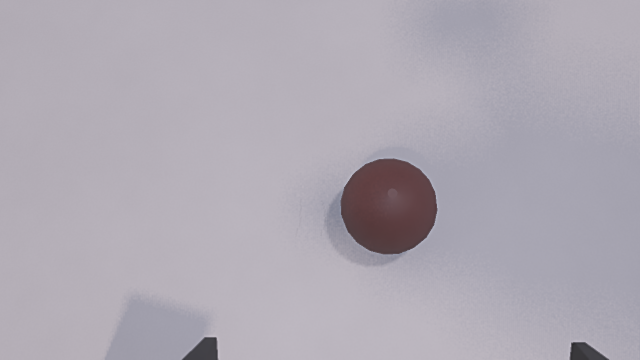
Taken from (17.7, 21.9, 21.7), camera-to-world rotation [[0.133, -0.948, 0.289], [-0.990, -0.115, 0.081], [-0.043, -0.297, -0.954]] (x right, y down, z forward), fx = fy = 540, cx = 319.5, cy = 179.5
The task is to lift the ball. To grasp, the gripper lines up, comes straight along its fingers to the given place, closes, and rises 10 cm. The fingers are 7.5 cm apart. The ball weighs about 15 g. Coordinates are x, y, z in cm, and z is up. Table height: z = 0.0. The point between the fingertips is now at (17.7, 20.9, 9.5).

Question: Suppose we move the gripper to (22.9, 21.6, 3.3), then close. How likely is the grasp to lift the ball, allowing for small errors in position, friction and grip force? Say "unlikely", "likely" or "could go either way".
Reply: unlikely
